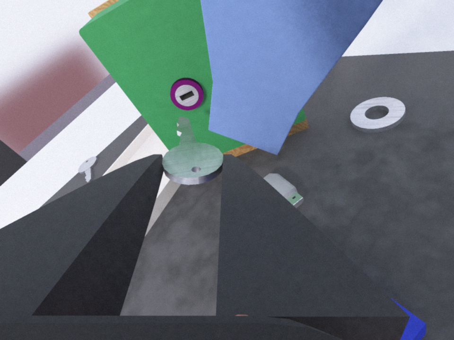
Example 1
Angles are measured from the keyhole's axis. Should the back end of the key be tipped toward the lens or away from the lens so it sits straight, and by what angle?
Away from the lens, 6°
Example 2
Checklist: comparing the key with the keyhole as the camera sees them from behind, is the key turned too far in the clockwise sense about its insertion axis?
Yes
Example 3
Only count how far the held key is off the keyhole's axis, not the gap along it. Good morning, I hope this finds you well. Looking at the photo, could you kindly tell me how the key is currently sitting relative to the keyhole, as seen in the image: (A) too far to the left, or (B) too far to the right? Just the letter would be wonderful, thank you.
A
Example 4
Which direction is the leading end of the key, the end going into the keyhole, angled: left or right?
left
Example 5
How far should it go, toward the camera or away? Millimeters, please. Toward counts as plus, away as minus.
+5.0 mm
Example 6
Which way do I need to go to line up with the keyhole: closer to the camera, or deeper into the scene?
Closer to the camera.
